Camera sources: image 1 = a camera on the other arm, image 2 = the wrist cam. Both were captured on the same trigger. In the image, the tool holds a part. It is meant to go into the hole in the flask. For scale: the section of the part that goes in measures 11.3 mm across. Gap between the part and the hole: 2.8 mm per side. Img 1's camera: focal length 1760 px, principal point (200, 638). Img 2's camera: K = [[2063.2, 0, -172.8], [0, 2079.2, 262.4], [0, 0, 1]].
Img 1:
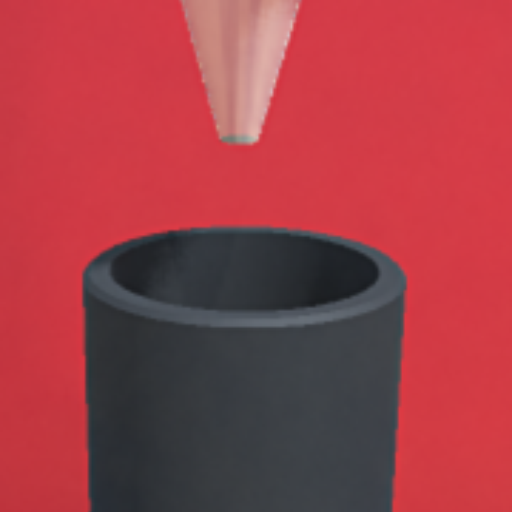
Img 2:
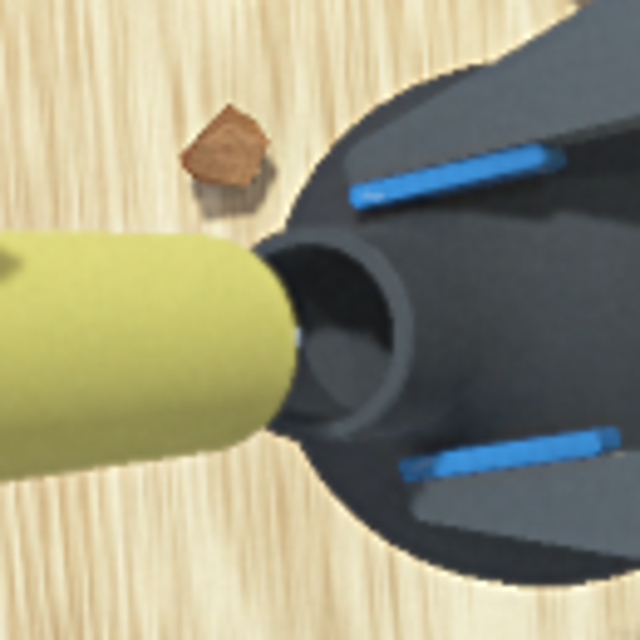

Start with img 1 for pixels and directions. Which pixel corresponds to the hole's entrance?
(244, 268)
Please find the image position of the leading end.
(238, 139)
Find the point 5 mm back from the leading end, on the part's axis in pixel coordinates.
(239, 51)
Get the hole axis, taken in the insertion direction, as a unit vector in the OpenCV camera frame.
[0.00, 0.88, 0.48]
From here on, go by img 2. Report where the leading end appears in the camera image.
(289, 337)
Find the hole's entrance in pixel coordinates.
(308, 334)
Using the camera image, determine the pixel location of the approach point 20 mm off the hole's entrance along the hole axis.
(202, 340)
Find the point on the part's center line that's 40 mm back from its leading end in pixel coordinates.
(39, 353)
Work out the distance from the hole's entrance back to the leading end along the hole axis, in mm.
8.5 mm
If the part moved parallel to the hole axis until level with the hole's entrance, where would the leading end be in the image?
(332, 335)
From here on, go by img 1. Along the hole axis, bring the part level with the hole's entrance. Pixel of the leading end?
(236, 279)
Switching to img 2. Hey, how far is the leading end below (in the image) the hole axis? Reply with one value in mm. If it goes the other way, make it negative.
0.2
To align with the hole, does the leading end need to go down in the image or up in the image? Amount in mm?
up, 0.2 mm
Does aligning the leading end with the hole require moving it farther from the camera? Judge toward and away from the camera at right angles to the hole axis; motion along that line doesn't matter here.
yes
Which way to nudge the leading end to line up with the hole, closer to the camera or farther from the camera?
farther
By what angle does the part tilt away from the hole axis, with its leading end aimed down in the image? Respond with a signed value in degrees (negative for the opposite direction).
0
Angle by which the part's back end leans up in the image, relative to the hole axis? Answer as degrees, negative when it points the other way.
0
